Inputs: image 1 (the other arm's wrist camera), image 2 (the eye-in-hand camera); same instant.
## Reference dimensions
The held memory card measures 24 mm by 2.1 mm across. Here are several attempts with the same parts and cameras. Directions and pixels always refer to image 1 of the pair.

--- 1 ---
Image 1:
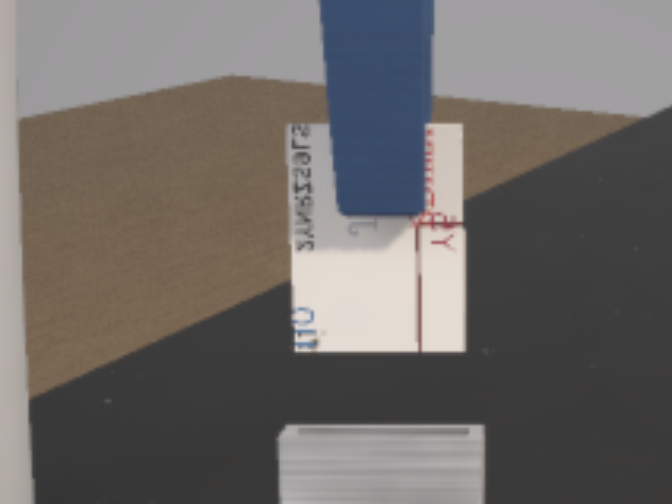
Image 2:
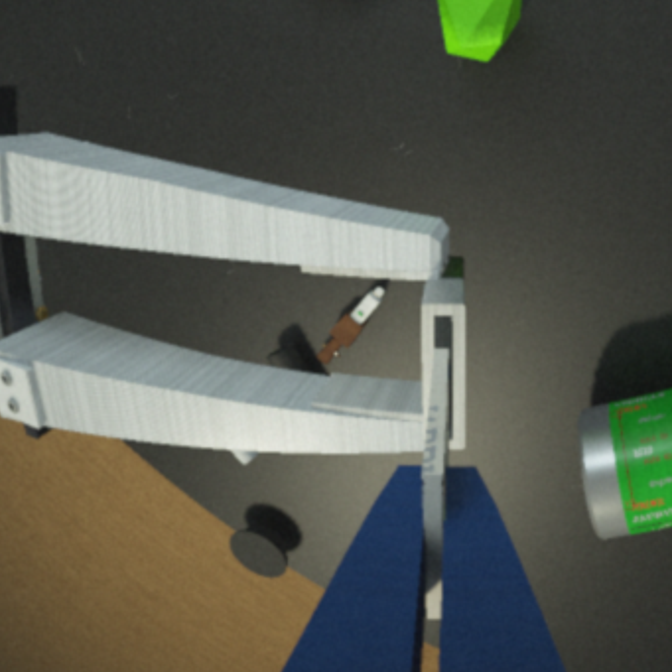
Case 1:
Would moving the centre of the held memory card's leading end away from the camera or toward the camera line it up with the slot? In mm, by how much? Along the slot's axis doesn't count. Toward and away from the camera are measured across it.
0.0 mm
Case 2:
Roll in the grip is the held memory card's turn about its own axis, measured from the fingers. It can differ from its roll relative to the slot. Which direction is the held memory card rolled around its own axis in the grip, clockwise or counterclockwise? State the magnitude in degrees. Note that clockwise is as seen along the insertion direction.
0 degrees
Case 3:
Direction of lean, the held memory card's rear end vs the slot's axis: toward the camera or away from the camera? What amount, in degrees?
0 degrees
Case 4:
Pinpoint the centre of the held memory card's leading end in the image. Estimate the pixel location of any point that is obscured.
(380, 351)
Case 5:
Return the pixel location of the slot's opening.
(382, 431)

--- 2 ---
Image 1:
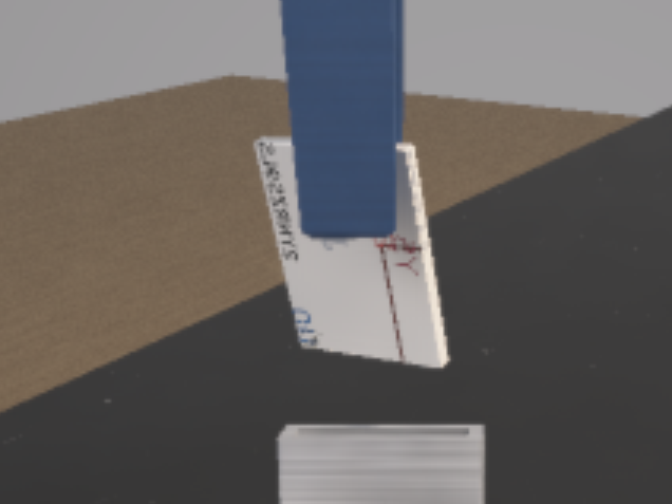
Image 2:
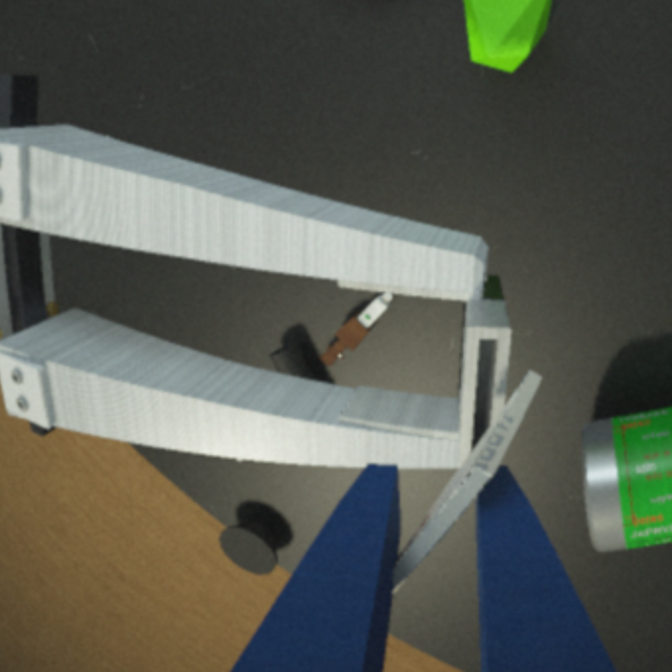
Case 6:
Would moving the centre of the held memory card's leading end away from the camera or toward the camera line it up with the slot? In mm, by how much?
Toward, 1.5 mm
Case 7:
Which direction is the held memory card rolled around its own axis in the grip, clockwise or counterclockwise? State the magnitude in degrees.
Clockwise, 31 degrees
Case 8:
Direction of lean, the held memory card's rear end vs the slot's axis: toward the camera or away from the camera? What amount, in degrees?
Toward, 16 degrees
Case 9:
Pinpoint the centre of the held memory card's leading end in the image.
(373, 354)
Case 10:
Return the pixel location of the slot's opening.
(382, 431)

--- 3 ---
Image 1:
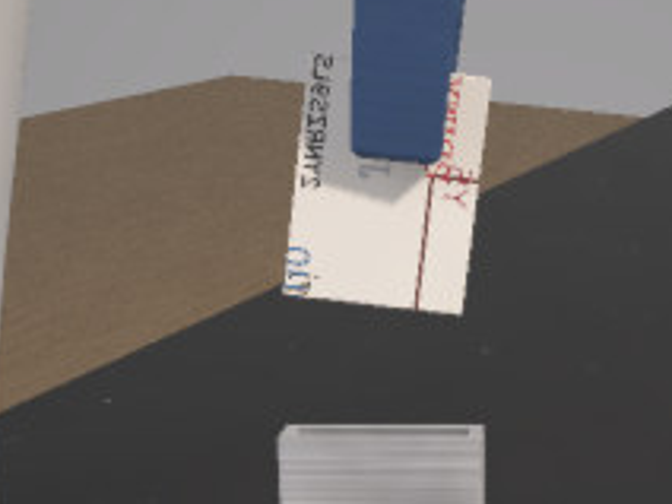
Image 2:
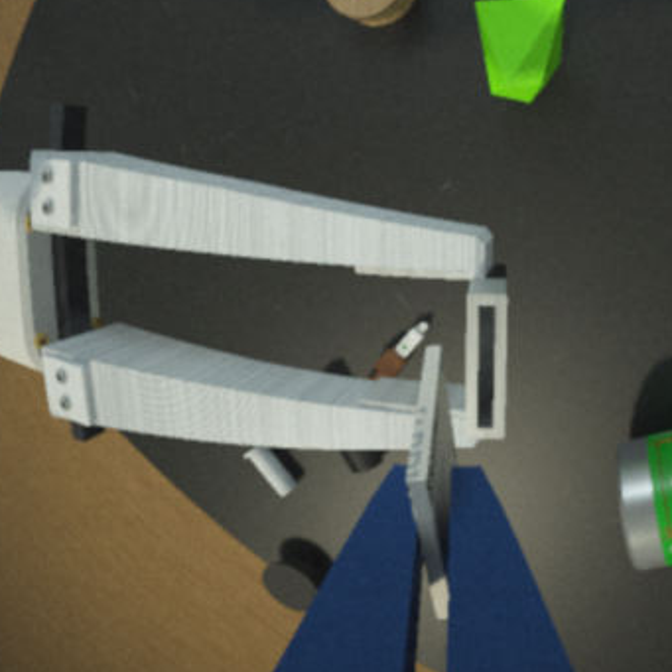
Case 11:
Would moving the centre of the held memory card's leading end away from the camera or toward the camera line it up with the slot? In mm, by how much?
Away, 5.8 mm
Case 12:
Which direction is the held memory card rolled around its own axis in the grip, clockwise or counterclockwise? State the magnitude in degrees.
Counterclockwise, 7 degrees
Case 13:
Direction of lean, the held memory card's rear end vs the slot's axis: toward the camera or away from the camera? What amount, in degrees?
Away, 2 degrees
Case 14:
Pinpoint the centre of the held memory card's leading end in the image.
(373, 304)
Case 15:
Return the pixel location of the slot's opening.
(382, 431)

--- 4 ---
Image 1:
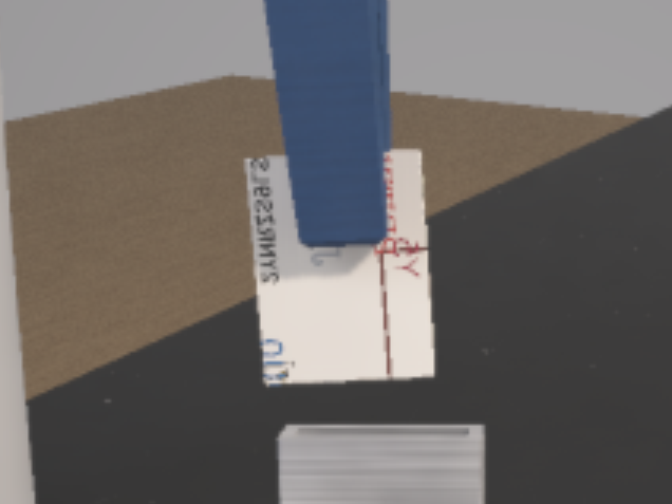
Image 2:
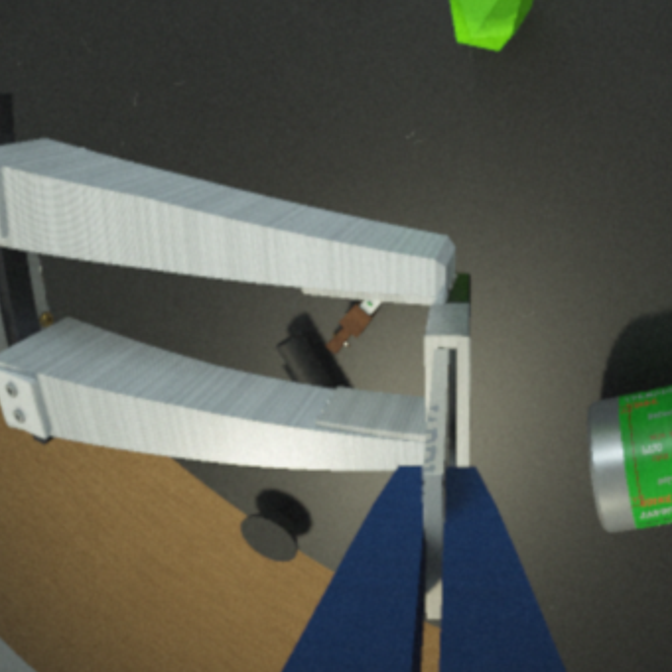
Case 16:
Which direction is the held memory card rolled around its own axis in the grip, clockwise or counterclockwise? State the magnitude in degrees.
0 degrees
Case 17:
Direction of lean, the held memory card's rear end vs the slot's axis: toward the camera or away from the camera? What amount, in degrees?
Away, 2 degrees
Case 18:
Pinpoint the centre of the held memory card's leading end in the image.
(350, 379)
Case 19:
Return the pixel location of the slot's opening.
(382, 431)

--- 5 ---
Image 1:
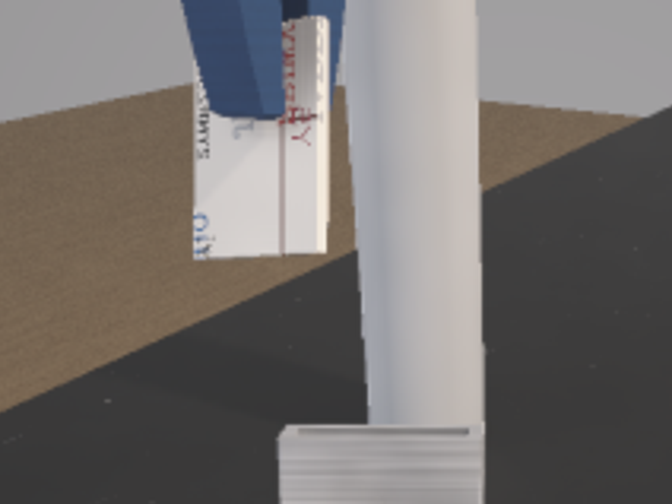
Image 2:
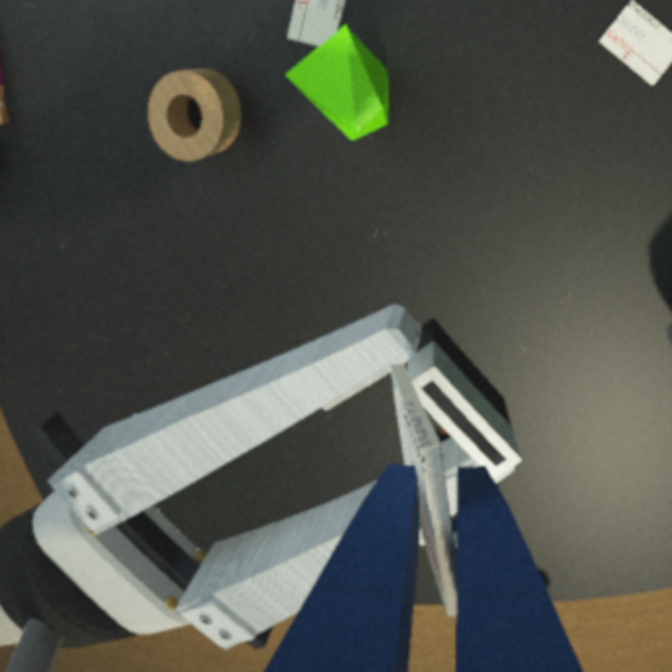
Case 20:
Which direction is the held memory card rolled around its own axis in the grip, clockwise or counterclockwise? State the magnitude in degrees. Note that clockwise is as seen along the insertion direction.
Counterclockwise, 7 degrees
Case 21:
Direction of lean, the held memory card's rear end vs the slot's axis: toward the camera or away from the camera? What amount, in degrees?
Away, 12 degrees
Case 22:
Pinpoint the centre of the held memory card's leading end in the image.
(258, 256)
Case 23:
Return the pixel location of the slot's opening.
(382, 431)
